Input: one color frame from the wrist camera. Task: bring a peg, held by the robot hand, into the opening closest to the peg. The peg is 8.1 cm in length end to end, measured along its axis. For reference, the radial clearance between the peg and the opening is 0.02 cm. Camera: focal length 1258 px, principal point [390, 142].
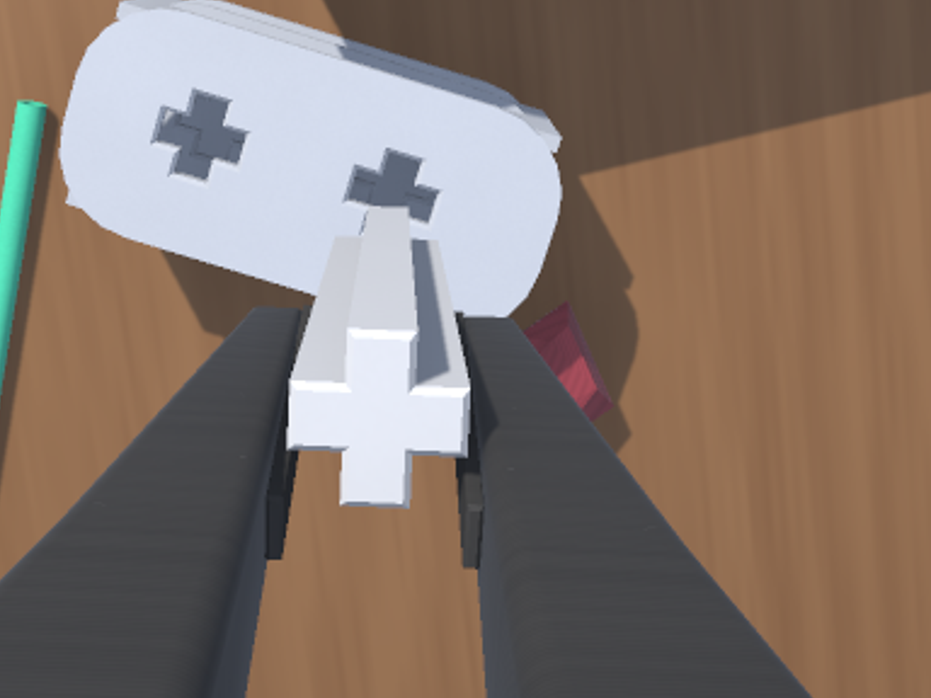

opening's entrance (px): [392, 197]
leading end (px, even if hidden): [385, 257]
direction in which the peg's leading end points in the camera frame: [0.00, -0.08, 1.00]
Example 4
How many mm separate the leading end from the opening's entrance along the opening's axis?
Unclear from nearly end-on: about 38 to 61 mm. A look from the side would help.
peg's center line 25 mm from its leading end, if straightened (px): [380, 306]
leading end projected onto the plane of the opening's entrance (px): [392, 197]
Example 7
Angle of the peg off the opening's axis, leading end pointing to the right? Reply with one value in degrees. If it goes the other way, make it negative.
-1
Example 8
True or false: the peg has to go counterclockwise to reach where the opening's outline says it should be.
False.
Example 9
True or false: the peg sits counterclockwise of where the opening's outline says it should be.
True.
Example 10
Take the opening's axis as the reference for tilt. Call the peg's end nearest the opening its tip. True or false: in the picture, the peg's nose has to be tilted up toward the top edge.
True
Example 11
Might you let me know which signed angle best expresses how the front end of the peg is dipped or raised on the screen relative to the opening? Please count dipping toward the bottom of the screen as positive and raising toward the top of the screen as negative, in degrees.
+5°
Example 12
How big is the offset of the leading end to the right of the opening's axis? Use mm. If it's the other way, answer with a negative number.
0
